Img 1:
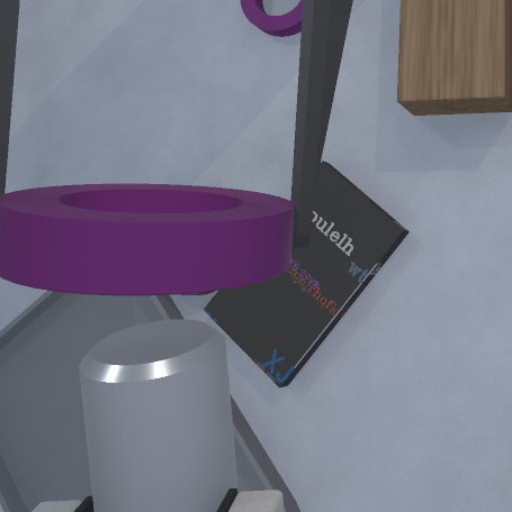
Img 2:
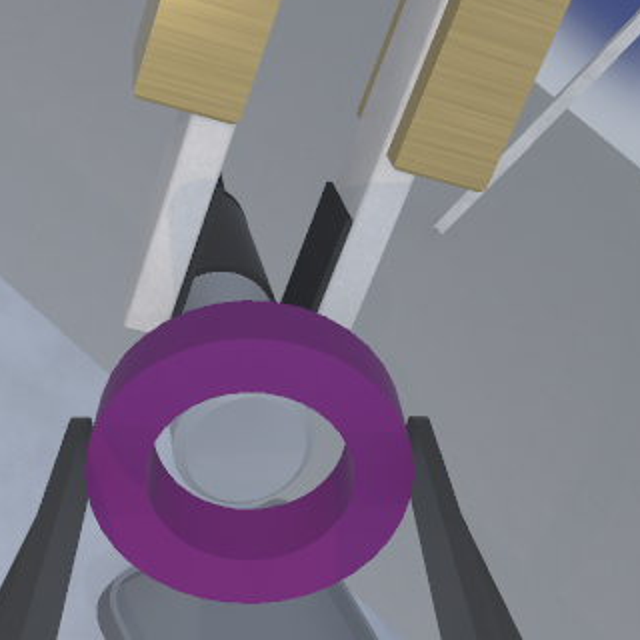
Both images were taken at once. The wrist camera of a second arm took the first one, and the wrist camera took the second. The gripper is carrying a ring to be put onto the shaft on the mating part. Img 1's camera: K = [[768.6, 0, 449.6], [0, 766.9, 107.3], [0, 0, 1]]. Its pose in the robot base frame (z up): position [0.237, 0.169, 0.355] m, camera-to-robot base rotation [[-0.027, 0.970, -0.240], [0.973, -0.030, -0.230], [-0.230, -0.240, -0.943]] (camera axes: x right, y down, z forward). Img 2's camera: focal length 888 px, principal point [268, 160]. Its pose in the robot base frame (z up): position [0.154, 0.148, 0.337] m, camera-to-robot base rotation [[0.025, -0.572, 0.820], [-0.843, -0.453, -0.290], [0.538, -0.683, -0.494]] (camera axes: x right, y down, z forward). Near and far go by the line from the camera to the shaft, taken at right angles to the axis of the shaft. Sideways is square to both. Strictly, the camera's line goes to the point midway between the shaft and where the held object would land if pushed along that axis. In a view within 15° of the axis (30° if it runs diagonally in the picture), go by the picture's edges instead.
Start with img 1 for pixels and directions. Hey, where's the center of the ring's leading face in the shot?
[150, 261]
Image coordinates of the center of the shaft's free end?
[153, 340]
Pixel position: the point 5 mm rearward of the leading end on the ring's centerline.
[152, 229]
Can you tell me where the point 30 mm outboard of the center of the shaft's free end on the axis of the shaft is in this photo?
[137, 172]
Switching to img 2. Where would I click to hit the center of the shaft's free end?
[246, 450]
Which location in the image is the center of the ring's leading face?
[250, 432]
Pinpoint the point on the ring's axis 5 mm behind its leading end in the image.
[250, 456]
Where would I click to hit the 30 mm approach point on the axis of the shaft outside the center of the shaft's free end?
[277, 588]
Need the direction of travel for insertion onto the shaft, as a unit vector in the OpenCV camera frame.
[-0.16, -0.30, 0.94]
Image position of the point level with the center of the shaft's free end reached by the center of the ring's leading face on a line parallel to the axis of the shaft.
[233, 363]
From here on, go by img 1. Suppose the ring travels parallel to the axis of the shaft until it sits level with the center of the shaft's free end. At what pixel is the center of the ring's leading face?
[161, 376]
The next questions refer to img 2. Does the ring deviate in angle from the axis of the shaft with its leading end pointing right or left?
Right
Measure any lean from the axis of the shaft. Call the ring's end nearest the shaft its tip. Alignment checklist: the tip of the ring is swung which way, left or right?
right
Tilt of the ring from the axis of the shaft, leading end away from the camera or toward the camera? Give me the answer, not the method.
Toward
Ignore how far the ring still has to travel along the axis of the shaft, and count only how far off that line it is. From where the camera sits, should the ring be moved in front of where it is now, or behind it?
behind
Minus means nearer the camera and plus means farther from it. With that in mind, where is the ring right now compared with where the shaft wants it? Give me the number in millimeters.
-17 mm
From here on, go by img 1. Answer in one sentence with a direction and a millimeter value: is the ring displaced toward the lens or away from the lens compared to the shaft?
It is displaced 17 mm toward the lens.
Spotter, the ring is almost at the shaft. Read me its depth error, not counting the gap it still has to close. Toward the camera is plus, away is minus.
+17 mm
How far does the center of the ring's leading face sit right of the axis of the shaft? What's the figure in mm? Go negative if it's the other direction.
1
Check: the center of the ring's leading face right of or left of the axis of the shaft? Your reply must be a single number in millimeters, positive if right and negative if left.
1
